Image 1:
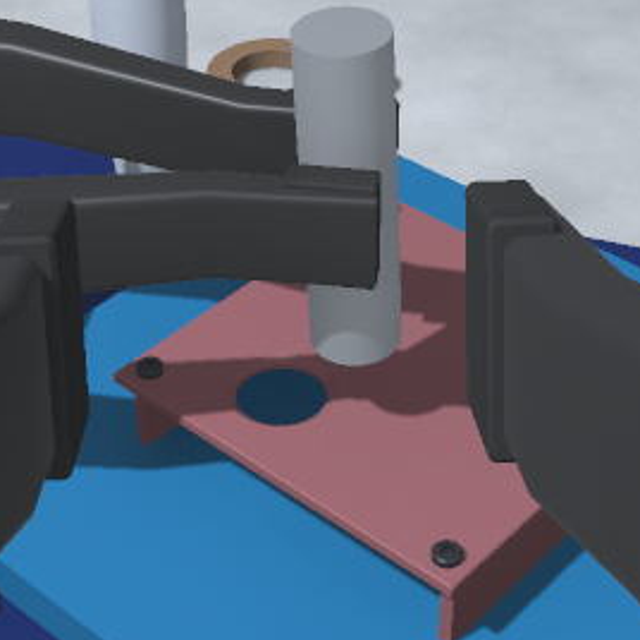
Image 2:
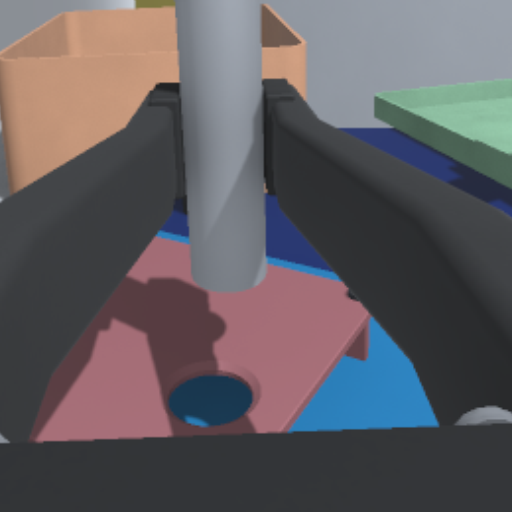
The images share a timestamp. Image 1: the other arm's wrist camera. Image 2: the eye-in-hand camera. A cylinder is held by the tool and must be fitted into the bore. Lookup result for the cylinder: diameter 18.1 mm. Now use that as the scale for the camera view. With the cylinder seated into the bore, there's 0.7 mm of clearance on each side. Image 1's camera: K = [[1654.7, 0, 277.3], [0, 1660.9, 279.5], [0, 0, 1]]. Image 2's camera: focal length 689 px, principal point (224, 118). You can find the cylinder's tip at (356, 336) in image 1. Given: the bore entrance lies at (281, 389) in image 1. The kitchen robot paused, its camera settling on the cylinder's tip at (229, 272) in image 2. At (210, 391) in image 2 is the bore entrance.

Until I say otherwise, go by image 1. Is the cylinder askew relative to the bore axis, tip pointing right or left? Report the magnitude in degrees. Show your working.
Tip at (356, 336)
50 mm back along its center line: (345, 119)
If it were straight, that would be at (358, 120)
The difference has a component of 12.8 px left
At about 5.56 px/mm, that's 12.8 / 5.56 = 2.3 mm
Its upper end leans asin(2.3 / 50) = 3° that way, so its tip points right
Answer: right, 3 degrees

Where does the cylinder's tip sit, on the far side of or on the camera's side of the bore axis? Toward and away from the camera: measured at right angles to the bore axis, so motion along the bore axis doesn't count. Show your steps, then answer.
Image 1: tip at (356, 336), bore at (281, 389)
Image 2: tip at (229, 272), bore at (210, 391)
Let g be the gap along the axis, d the offset away from image 1's camera, and s the offset to the right in image 1
s ≈ 15.3 mm
In image 1 it looks 10.2 mm out along the axis: 0.75 g + 0.66 d - 0.02 s = 10.2
In image 2 it looks 6.0 mm across the axis (right is positive): -0.99 d - 0.12 s = 6.0
Solving: g = 21.0 mm, d = -7.9 mm
Answer: camera's side
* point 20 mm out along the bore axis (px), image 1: (279, 314)
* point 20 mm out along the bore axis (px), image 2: (206, 312)
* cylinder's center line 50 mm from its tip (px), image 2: (220, 70)
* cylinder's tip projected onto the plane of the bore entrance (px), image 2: (232, 348)
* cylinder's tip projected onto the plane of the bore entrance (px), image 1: (355, 414)

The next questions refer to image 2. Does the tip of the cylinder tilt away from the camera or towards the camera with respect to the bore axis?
away

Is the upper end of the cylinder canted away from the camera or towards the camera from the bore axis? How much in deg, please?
towards, 3 degrees
